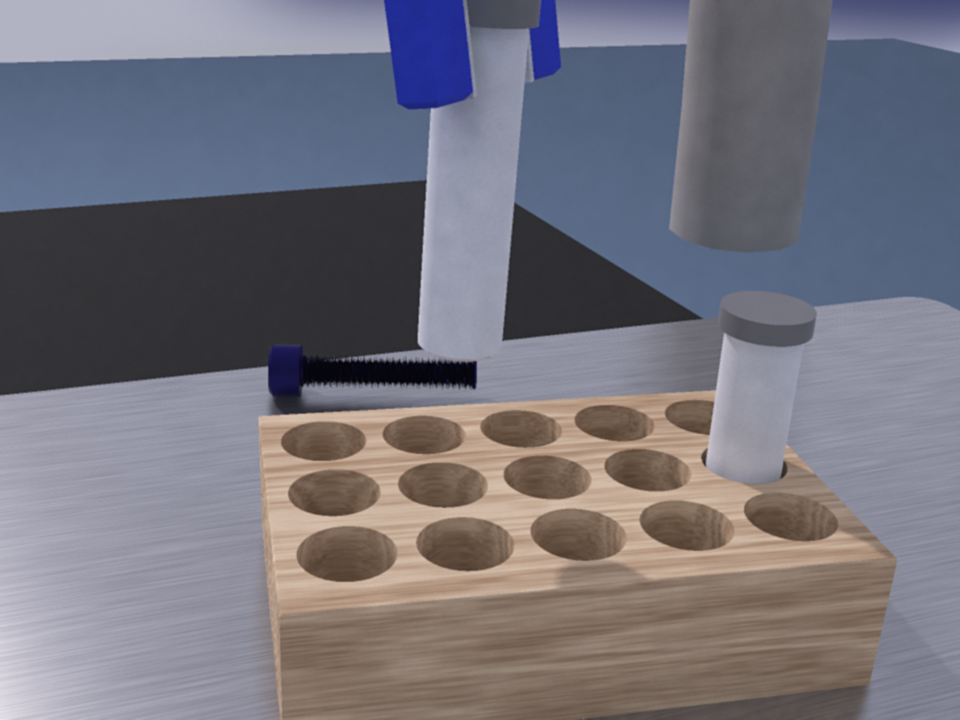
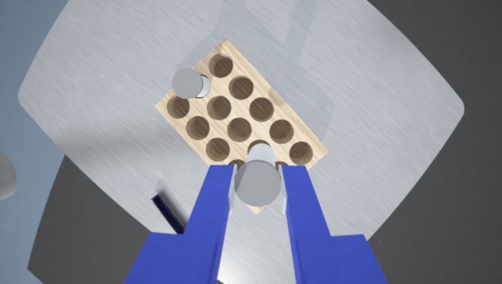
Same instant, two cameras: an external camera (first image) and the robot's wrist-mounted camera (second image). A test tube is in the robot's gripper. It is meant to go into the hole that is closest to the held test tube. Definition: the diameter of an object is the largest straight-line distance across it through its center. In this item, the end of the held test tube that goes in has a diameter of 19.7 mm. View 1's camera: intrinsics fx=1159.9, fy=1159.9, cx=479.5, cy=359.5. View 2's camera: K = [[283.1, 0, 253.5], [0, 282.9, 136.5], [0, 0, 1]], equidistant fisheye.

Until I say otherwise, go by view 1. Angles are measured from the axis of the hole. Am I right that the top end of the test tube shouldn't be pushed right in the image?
Yes

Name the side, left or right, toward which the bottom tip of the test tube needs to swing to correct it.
right

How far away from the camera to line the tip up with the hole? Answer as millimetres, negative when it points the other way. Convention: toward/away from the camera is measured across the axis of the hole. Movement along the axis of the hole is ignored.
3.2

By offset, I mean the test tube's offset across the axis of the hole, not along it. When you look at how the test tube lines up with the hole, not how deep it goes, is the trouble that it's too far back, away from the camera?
No

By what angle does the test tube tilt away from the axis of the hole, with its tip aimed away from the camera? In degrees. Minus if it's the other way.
-2

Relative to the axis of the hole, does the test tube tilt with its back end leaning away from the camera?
Yes
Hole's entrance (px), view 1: (443, 484)
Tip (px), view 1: (459, 346)
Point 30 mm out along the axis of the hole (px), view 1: (447, 375)
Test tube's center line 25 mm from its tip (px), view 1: (466, 244)
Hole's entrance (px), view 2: (259, 151)
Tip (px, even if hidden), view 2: (261, 155)
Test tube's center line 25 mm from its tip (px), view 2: (260, 162)
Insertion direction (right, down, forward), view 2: [0.02, -0.13, 0.99]
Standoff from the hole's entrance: 38.9 mm
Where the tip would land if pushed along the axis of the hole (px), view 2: (261, 147)
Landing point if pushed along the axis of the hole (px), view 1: (453, 491)

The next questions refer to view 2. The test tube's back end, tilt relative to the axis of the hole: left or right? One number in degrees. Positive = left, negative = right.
2

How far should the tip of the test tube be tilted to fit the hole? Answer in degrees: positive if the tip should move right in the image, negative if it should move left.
-2°
